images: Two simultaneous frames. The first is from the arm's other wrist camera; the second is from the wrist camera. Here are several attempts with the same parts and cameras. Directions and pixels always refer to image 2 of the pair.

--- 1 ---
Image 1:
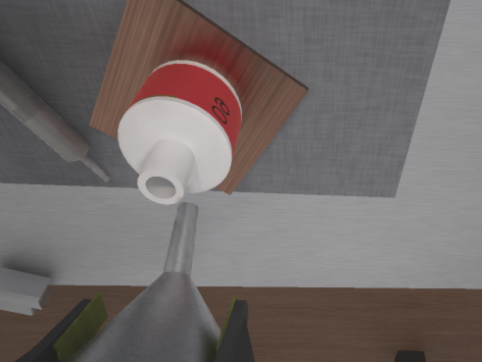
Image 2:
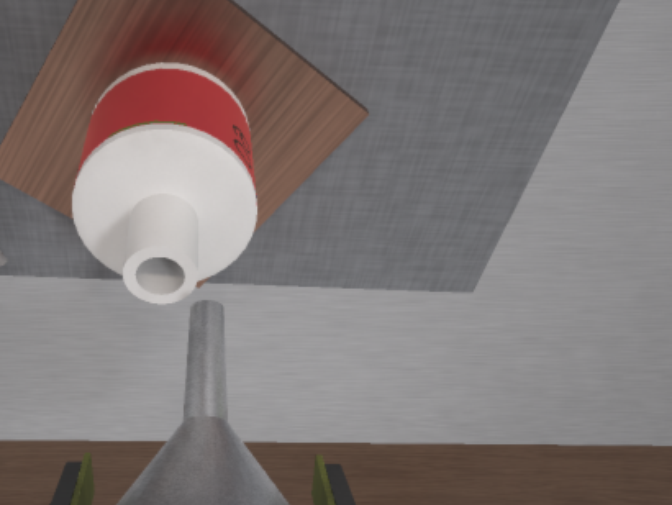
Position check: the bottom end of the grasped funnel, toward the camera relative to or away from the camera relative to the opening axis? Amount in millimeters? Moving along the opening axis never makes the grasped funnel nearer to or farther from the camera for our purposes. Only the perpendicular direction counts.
5 mm away
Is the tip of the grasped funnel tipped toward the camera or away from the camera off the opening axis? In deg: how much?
18° toward
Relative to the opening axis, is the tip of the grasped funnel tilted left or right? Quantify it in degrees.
0°

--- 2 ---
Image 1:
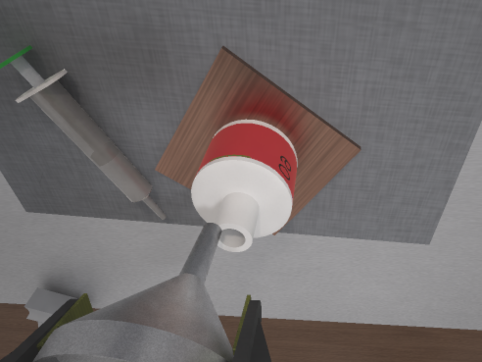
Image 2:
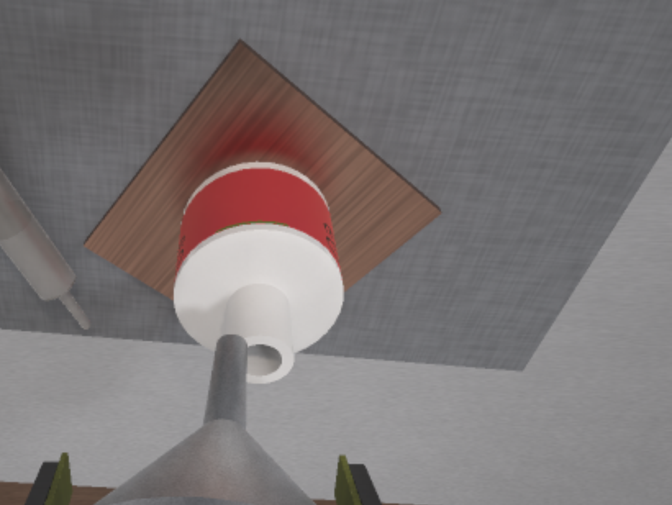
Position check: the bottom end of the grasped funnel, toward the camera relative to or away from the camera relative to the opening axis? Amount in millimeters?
6 mm toward
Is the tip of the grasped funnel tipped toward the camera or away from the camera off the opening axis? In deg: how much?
0°
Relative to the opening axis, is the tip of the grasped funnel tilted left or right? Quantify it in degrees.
3° right

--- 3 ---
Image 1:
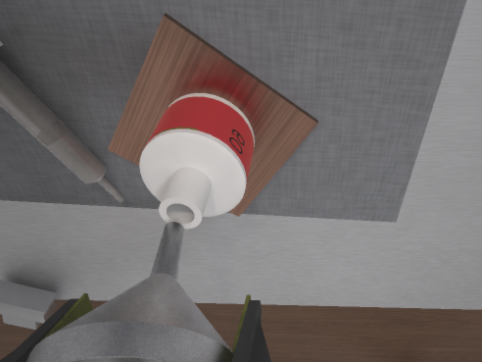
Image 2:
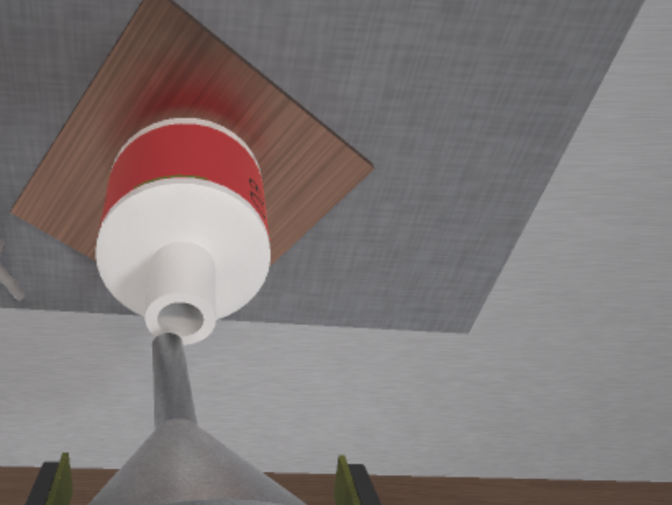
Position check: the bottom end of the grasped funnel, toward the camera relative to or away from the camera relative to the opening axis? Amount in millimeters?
6 mm away
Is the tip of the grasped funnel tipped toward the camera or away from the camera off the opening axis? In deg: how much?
1° away
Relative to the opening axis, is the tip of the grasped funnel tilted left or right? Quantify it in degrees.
7° left

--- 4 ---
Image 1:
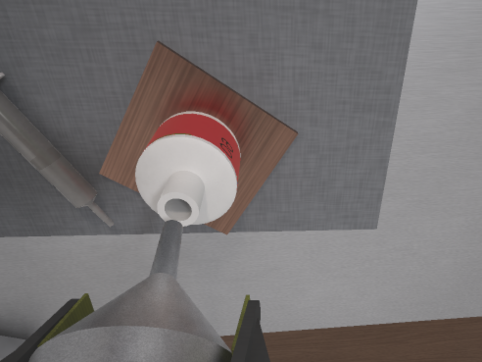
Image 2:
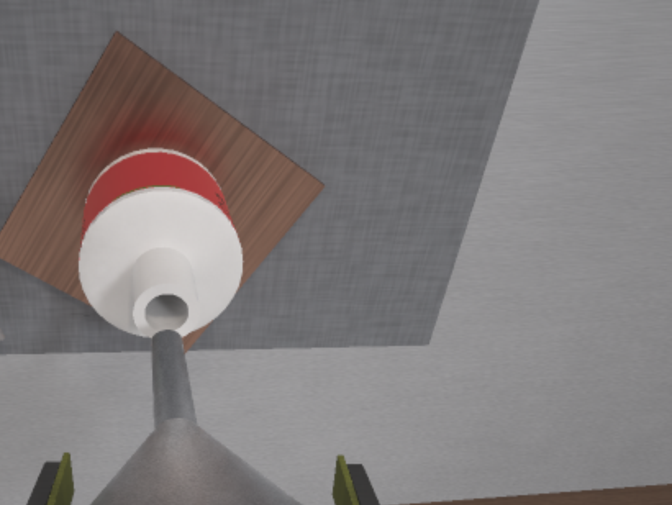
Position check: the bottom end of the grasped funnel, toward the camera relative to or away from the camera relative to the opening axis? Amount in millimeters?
2 mm away
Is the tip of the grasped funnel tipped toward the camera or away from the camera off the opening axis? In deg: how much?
11° toward

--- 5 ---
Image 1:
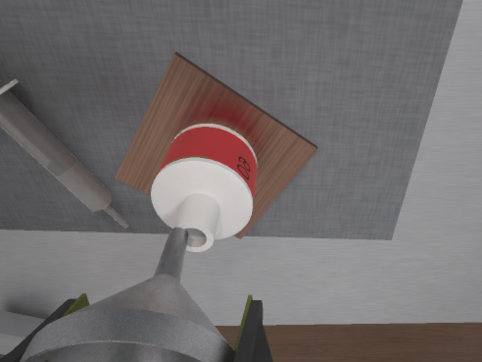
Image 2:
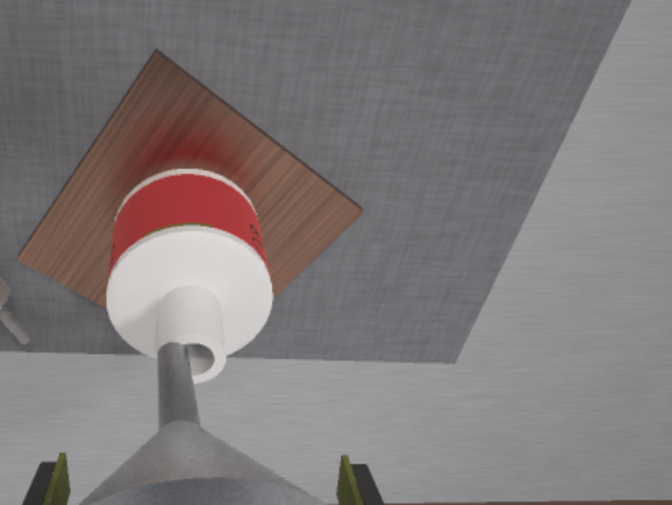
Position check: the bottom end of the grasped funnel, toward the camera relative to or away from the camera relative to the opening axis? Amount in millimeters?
3 mm toward
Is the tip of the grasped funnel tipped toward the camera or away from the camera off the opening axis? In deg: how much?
2° away
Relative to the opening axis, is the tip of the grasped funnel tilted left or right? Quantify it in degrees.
3° left
